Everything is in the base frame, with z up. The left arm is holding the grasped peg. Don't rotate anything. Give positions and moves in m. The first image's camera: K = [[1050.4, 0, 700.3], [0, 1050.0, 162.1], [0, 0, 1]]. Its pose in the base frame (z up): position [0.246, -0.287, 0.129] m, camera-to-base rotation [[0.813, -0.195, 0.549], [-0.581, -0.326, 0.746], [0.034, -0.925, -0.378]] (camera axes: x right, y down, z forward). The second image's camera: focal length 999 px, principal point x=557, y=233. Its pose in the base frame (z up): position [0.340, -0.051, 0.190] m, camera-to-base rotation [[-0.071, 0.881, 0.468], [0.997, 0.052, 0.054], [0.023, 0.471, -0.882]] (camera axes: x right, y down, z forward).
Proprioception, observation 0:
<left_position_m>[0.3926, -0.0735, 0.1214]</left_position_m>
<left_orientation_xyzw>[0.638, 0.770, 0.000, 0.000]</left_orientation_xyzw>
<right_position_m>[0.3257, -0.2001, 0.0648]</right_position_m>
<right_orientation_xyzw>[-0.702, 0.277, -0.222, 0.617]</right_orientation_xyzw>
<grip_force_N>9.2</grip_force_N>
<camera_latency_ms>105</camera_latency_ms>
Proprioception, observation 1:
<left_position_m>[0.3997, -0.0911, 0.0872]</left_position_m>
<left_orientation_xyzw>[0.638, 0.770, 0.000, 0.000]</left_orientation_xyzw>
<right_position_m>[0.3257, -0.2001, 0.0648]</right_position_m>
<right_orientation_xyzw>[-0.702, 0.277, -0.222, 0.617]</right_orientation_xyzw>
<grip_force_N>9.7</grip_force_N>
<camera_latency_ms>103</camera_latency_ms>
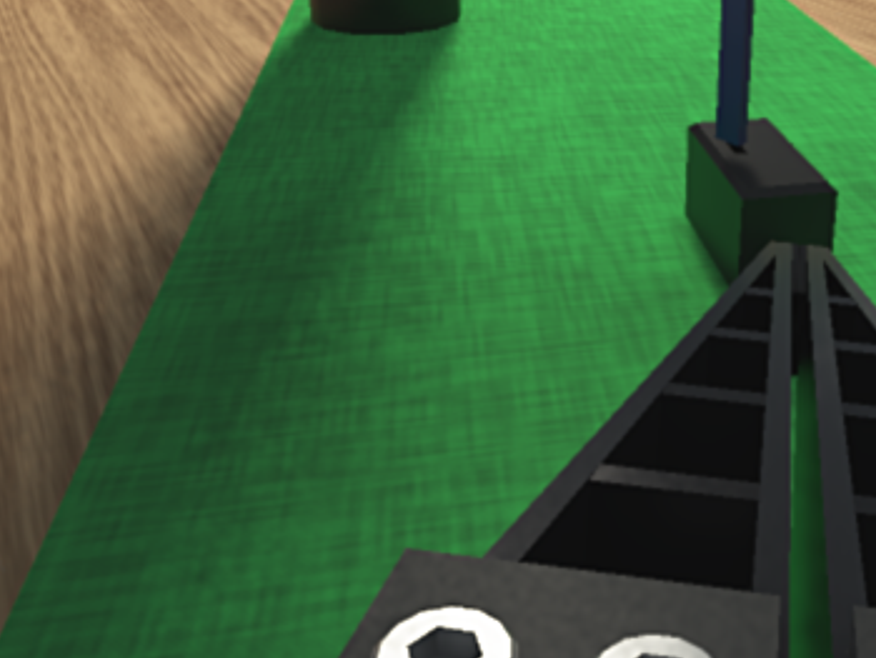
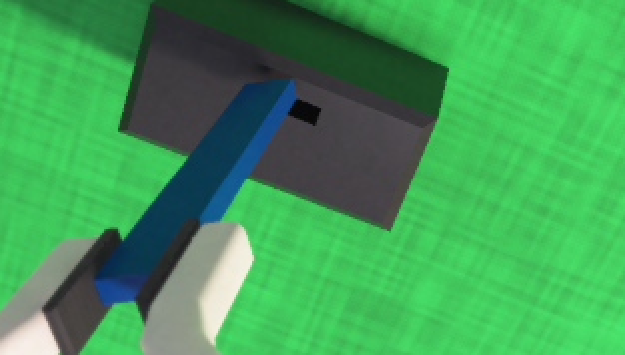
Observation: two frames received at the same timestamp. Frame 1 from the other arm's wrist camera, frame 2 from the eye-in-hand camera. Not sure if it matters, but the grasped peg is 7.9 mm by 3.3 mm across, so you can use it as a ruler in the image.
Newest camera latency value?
103 ms

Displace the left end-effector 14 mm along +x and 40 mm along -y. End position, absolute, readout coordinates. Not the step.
[0.4137, -0.1311, 0.0872]

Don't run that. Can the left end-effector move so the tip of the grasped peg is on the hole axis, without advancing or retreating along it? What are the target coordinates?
[0.4042, -0.0881, 0.0872]

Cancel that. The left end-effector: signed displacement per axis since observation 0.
[0.0071, -0.0176, -0.0342]
